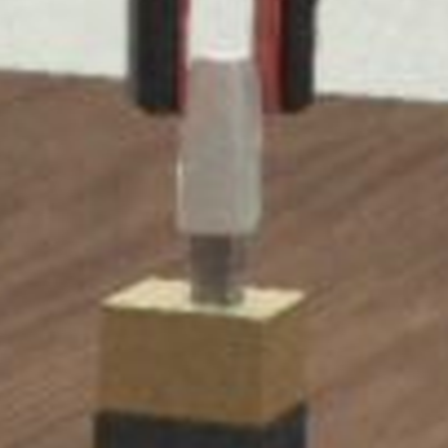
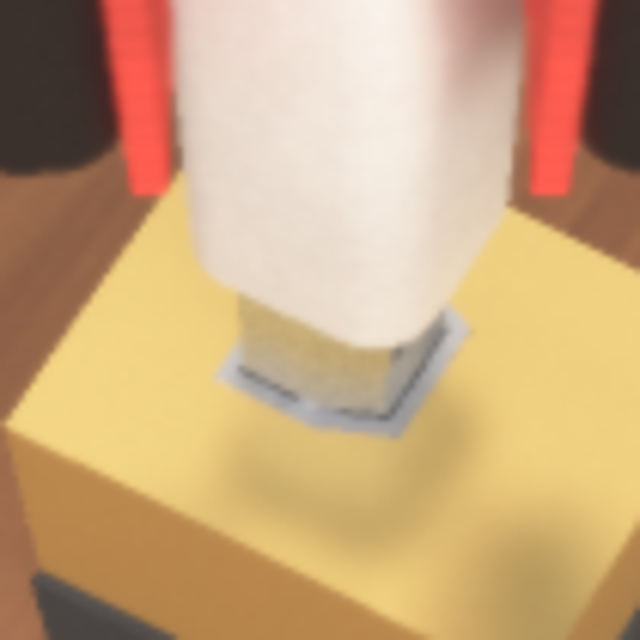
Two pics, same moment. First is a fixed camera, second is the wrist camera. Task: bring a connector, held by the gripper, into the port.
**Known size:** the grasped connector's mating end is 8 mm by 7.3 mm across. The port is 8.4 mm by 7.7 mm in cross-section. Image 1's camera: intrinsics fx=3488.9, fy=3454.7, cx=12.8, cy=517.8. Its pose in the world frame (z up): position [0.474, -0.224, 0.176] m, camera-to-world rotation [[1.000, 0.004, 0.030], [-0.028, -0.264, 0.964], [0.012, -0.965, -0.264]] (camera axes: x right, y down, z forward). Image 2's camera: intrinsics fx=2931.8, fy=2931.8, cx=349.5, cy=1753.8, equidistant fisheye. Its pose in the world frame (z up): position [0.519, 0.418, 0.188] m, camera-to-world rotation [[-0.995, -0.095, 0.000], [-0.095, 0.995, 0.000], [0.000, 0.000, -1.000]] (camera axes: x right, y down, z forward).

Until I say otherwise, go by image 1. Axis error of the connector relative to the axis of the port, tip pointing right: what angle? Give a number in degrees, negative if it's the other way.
0
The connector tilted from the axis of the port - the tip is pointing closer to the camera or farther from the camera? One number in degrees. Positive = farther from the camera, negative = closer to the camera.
0
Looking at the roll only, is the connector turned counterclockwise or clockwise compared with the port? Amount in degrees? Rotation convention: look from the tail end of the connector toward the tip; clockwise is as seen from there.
0°
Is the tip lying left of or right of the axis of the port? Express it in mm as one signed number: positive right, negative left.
0.0
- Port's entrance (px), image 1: [215, 300]
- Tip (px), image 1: [215, 299]
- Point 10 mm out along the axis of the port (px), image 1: [217, 242]
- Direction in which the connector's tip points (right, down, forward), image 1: [-0.01, 0.96, 0.26]
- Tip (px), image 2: [350, 340]
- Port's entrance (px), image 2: [350, 341]
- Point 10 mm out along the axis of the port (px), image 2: [350, 243]
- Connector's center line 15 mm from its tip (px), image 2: [350, 188]
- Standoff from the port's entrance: 0.1 mm
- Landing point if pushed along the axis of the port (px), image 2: [350, 342]
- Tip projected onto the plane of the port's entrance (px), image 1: [215, 300]
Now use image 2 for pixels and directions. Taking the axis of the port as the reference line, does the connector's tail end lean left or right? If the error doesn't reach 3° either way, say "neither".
neither
